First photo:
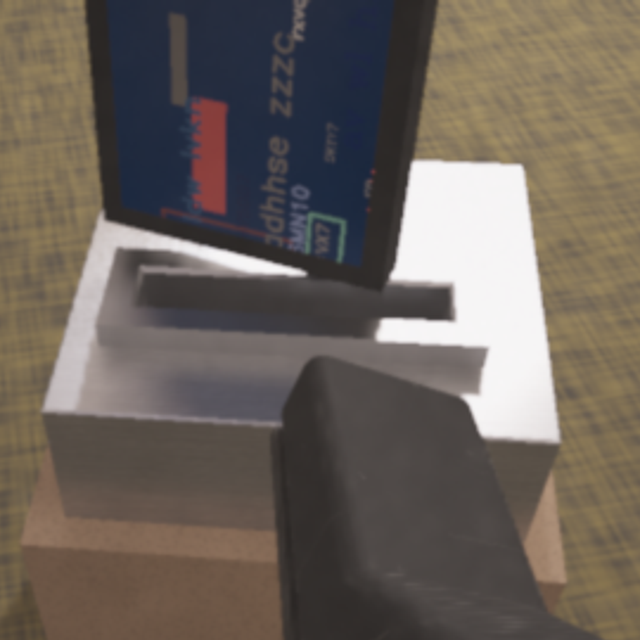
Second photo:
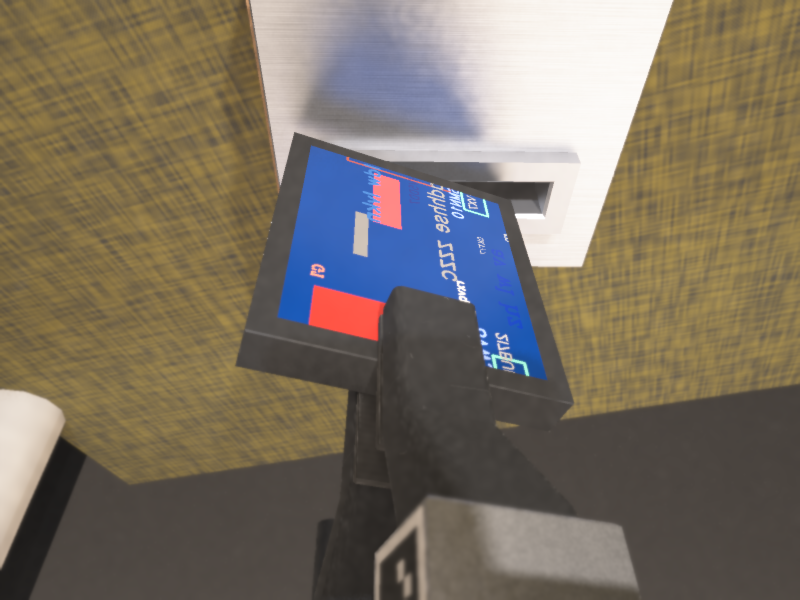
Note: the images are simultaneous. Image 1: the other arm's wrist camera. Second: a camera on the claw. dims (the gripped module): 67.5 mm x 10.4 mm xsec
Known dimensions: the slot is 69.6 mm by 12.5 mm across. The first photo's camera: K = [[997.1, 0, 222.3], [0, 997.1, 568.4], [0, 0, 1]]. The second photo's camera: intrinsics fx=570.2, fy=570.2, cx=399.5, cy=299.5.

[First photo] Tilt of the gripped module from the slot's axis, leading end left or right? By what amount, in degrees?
Left, 1 degree
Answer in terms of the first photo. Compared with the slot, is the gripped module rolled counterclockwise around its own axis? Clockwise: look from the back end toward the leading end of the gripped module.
No
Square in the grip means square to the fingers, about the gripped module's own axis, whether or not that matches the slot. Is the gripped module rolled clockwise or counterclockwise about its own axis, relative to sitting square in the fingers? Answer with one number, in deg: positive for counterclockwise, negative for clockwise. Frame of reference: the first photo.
0
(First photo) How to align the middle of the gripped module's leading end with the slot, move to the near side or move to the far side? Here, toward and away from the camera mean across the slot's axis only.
Near side
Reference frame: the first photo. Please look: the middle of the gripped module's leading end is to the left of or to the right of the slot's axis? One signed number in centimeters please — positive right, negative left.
-1.09
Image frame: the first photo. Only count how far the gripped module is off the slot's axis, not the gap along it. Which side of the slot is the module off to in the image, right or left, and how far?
Left, 10.9 mm
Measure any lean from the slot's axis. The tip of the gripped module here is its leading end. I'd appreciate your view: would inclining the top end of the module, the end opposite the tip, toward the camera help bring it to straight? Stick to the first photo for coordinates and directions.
Yes
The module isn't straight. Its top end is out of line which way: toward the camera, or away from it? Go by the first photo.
away
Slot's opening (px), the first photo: [293, 293]
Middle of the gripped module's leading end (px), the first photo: [246, 244]
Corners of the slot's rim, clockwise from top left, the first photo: [143, 268], [451, 283], [453, 320], [135, 303]
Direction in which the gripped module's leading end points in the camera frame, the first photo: [-0.01, 0.66, 0.75]
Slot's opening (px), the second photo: [437, 199]
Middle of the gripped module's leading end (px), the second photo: [401, 182]
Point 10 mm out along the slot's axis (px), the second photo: [439, 219]
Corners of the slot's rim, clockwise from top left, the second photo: [325, 181], [550, 184], [542, 216], [328, 214]
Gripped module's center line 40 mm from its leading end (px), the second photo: [406, 265]
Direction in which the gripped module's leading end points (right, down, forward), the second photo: [-0.02, -0.67, 0.74]
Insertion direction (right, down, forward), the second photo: [-0.01, -0.73, 0.69]
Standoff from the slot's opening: 0.50 cm
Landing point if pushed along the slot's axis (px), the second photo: [401, 172]
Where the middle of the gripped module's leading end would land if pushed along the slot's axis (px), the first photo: [246, 263]
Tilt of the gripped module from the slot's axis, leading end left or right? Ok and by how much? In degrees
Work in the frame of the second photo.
Left, 1 degree
